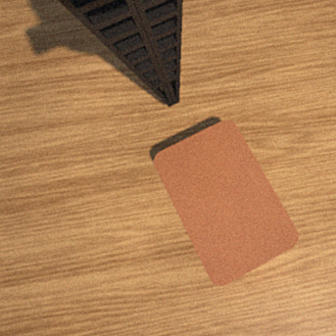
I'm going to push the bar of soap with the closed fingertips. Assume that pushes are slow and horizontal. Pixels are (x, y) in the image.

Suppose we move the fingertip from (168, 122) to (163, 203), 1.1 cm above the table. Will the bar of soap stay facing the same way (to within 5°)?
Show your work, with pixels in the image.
In the image, it goes mostly down.
The center of mass is at (224, 200).
The push's line passes left of the center of mass.
Pushing down, left of the center of mass, turns it counterclockwise.
Answer: No.
